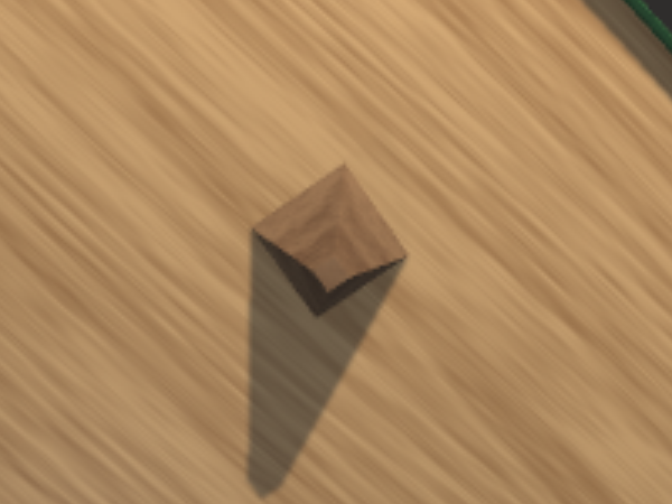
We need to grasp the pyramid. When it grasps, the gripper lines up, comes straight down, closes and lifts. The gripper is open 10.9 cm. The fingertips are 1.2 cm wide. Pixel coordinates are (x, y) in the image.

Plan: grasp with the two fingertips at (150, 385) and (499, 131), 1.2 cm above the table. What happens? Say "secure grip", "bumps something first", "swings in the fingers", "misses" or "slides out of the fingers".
secure grip
